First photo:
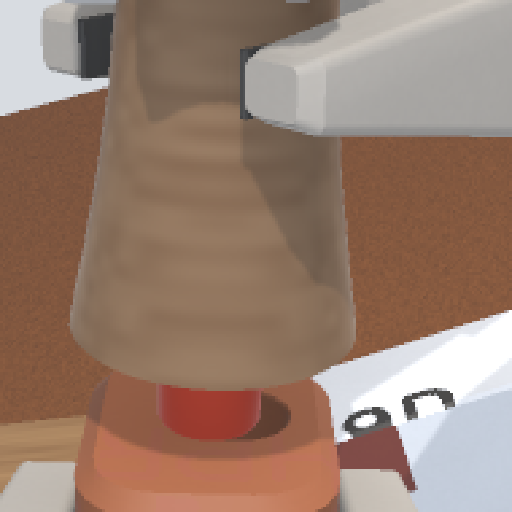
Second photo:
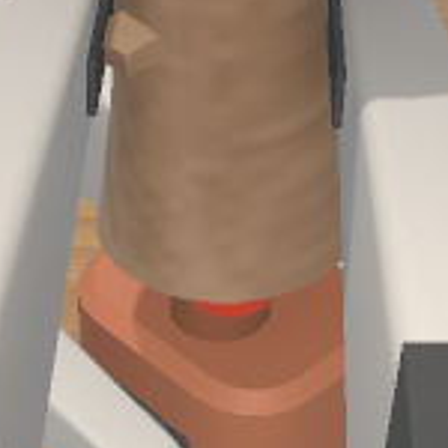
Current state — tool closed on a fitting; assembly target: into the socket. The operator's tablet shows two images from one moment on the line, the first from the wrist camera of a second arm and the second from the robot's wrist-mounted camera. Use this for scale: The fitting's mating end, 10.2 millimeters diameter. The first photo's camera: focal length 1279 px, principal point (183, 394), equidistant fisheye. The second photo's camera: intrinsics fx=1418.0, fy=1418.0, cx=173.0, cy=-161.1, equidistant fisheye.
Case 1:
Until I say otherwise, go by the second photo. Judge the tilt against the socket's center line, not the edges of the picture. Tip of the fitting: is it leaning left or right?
Right.

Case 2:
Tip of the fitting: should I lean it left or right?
Left.

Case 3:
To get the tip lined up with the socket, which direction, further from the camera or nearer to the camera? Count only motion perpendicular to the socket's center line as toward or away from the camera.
Nearer
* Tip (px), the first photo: (208, 415)
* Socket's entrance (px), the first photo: (236, 413)
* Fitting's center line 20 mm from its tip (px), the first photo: (217, 226)
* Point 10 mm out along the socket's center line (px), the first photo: (239, 322)
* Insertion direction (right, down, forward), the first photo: [0.00, 0.89, 0.46]
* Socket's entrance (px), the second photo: (219, 306)
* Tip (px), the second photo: (231, 286)
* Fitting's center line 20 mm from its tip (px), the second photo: (226, 137)
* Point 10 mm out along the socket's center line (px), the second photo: (220, 235)
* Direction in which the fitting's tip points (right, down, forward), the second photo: [0.05, 0.91, 0.41]
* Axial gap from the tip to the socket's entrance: 0.3 mm
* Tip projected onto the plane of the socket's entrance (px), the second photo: (231, 289)
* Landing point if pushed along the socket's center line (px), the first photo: (208, 418)
